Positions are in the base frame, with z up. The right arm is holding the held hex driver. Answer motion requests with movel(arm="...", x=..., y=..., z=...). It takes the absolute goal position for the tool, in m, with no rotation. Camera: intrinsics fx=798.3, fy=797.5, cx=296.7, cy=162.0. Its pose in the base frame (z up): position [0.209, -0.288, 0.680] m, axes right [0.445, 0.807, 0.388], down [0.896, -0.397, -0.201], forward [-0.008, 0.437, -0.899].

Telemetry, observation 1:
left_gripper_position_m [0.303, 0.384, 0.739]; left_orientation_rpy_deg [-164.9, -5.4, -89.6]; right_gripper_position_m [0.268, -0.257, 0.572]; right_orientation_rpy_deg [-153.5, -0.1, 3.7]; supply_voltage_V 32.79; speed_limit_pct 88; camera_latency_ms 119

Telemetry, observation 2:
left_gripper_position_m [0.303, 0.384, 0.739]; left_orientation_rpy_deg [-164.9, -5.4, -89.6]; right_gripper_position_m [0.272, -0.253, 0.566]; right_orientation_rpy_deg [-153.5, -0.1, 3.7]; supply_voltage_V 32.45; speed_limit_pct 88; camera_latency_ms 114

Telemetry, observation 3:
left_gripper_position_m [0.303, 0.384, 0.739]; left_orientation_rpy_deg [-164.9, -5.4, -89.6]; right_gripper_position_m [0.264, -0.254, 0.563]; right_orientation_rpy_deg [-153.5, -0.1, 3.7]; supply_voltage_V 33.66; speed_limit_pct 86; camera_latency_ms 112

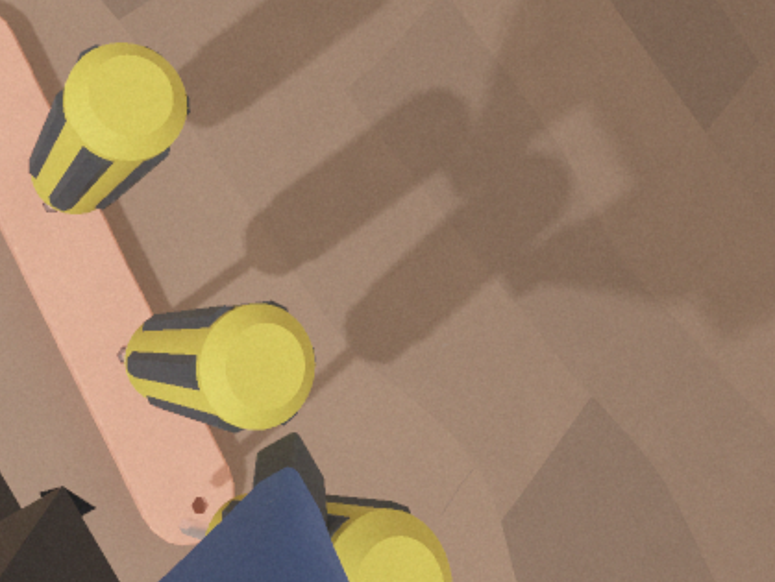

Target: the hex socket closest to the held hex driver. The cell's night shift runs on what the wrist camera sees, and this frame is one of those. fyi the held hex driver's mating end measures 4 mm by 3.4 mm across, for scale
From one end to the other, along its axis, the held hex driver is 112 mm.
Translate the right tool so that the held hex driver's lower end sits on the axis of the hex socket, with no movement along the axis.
movel(arm="right", x=0.267, y=-0.246, z=0.563)
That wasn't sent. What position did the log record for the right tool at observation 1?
[0.268, -0.257, 0.572]
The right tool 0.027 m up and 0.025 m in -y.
movel(arm="right", x=0.264, y=-0.279, z=0.590)
